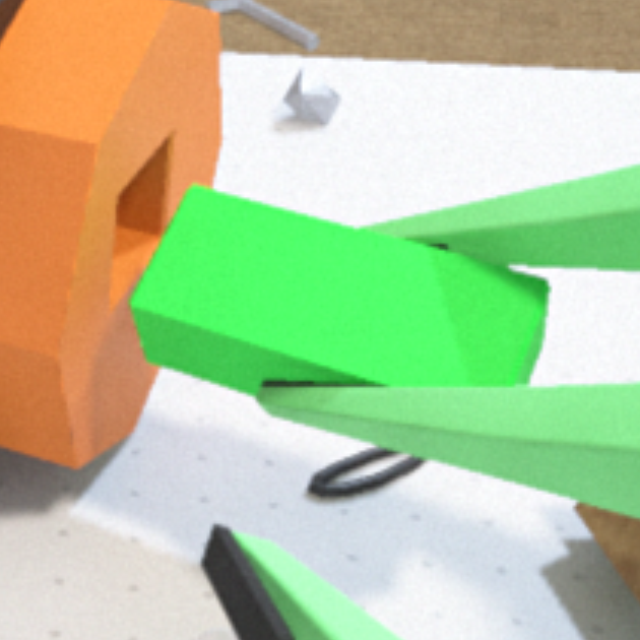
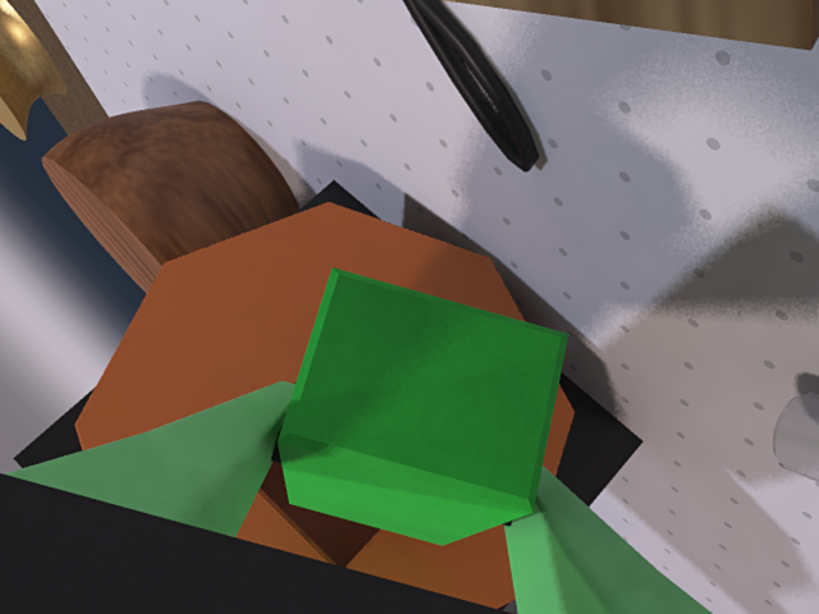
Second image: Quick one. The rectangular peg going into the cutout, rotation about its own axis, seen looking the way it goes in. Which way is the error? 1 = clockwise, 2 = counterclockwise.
2
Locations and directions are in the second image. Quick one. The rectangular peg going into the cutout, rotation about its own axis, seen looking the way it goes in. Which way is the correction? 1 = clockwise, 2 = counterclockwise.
1
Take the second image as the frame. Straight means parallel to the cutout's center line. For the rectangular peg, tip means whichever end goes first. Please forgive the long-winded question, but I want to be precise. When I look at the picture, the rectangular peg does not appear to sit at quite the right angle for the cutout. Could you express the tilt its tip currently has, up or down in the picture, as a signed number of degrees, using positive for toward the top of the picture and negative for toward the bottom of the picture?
+4°
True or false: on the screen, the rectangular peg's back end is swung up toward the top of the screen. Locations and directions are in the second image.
False
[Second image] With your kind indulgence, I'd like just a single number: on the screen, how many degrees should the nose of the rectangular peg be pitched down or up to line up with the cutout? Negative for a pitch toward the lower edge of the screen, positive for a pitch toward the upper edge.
-4°
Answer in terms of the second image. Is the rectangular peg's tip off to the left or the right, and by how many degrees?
The left, 4°
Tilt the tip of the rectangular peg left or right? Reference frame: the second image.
Right
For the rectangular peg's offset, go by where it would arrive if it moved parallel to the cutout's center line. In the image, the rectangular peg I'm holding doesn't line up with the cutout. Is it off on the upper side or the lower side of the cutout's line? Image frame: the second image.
lower
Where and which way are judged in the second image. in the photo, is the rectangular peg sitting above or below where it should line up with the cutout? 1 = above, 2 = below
2
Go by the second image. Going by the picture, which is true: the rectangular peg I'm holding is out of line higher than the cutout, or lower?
lower
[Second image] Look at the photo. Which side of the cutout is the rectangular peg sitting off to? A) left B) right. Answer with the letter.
B
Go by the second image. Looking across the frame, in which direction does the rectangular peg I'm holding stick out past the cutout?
To the right.
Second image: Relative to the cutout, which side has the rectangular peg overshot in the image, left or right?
Right
